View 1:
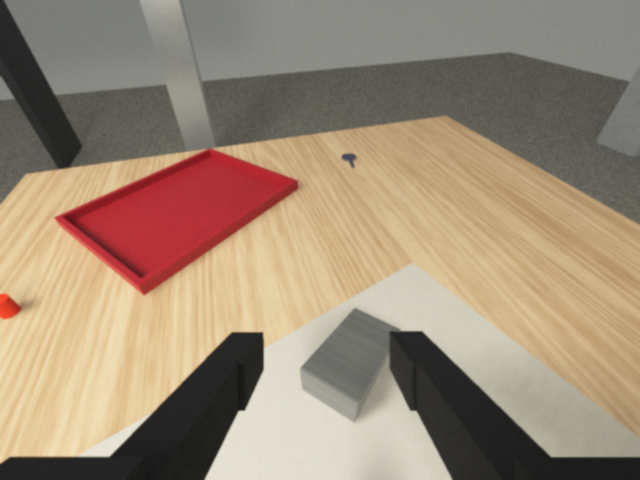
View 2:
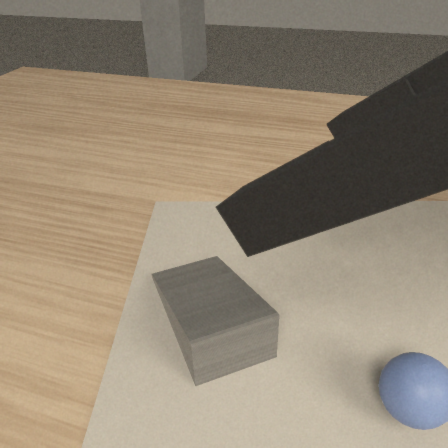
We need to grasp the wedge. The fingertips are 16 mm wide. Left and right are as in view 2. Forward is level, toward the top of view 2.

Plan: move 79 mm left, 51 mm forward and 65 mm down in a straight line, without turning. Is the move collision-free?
Yes
